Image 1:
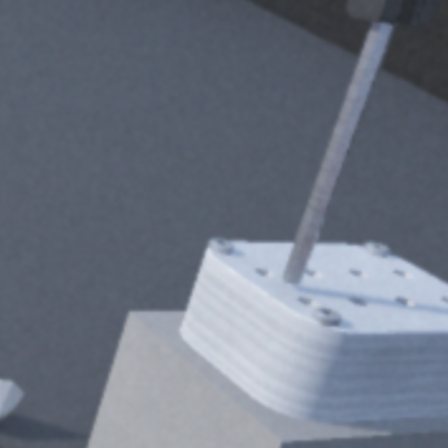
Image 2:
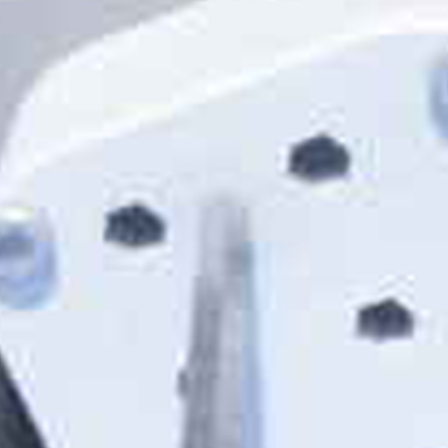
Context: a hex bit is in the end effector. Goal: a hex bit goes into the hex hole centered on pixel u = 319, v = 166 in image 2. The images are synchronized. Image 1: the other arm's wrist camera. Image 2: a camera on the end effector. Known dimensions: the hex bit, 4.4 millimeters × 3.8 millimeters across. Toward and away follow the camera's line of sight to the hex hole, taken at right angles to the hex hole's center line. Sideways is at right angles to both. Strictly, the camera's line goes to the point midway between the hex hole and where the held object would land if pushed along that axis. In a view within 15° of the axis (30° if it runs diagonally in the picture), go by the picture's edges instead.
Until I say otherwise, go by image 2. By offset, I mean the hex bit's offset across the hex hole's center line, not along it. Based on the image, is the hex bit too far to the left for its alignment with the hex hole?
Yes

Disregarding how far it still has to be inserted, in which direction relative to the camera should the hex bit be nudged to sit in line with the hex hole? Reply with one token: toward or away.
toward

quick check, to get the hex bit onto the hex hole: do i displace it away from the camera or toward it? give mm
toward the camera, 4 mm
